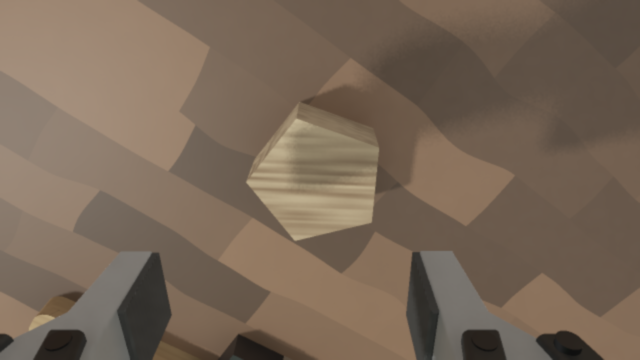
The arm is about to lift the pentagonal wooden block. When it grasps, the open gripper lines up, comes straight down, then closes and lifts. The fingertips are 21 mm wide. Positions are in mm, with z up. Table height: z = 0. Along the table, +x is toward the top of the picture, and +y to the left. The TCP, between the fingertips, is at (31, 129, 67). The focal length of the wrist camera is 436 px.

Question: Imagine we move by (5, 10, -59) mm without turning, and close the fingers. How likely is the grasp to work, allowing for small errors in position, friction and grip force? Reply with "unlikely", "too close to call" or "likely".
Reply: unlikely
